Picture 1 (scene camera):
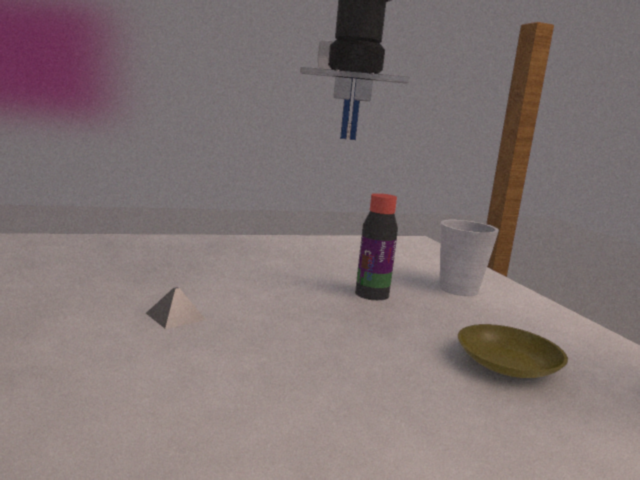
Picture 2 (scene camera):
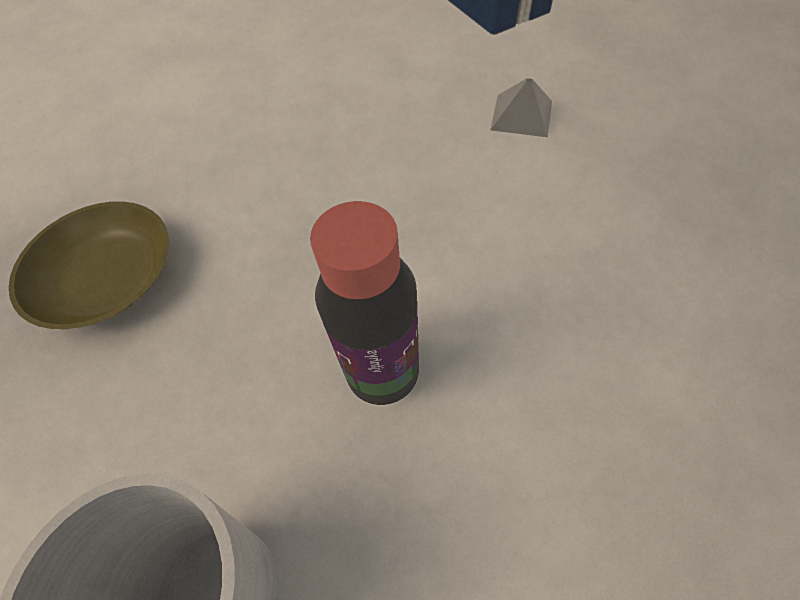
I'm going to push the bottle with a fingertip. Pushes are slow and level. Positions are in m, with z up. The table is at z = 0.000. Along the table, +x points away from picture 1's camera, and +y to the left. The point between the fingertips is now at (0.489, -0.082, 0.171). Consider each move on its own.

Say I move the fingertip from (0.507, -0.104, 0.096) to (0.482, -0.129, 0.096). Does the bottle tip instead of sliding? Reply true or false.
true

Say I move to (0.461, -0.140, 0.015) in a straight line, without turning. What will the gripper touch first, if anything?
The bottle
